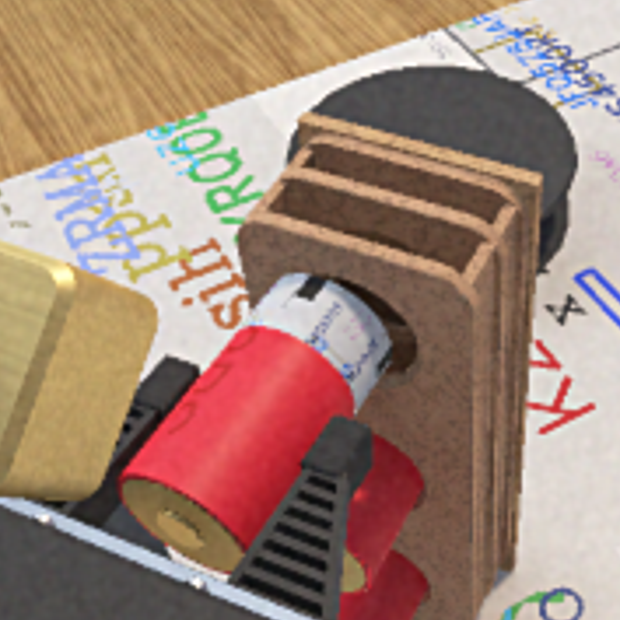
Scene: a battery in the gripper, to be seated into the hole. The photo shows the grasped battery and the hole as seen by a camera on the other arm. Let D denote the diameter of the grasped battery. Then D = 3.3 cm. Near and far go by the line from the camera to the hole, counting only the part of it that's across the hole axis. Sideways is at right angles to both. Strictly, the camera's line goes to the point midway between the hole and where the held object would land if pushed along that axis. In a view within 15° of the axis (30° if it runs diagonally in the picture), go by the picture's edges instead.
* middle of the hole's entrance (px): (350, 334)
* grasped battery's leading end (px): (331, 324)
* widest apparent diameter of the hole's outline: 140 px
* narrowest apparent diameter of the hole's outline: 79 px
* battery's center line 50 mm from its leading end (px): (212, 486)
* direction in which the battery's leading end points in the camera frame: [0.45, -0.69, 0.57]
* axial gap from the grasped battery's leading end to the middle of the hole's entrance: 1.1 mm
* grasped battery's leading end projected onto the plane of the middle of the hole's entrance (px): (333, 321)
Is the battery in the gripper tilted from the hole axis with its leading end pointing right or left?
right
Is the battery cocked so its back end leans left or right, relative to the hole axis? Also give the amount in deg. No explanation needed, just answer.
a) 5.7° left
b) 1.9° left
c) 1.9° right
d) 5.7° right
b
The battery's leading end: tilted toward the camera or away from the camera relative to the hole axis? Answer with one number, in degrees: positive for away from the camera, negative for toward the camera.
-3.1
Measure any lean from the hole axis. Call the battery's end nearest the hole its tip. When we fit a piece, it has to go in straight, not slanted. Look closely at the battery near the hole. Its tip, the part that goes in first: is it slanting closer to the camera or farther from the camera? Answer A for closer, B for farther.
A
